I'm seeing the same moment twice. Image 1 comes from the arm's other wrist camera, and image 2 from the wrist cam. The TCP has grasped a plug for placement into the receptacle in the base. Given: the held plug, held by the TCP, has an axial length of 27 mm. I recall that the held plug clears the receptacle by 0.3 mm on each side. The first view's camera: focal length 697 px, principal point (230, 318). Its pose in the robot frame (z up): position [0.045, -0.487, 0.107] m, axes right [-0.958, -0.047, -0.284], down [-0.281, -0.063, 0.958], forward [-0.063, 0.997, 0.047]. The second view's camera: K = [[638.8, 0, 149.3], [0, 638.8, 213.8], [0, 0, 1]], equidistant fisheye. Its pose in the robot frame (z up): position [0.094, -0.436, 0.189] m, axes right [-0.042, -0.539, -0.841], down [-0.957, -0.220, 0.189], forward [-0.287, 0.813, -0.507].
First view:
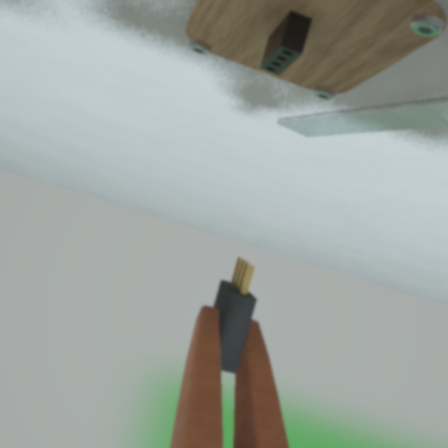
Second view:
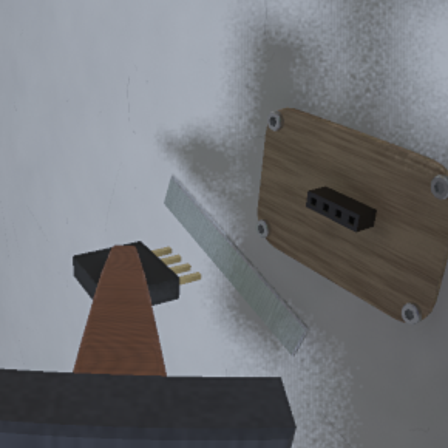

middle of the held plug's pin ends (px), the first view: (246, 260)
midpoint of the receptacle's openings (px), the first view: (279, 61)
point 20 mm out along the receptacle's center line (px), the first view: (255, 142)
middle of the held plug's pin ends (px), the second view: (184, 262)
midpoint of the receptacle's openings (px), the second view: (331, 210)
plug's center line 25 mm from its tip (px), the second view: (95, 283)
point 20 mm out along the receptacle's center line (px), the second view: (282, 224)
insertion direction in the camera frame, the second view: [0.84, -0.19, 0.51]
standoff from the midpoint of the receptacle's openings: 47.6 mm
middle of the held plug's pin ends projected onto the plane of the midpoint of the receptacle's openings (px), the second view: (312, 225)
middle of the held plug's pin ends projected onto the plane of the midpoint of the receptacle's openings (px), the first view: (300, 78)
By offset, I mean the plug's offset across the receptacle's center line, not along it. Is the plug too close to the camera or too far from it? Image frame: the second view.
Too far
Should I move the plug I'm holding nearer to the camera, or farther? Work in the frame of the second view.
I should move it nearer.
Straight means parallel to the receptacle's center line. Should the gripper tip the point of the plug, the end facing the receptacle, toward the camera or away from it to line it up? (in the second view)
Away from it
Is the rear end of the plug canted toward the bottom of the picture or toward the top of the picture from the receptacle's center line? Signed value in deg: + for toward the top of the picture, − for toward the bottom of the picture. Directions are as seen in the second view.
2
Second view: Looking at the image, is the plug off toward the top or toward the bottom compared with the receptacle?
It's off toward the bottom of the image.
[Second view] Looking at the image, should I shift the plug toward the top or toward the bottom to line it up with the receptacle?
Shift it toward the top of the image.
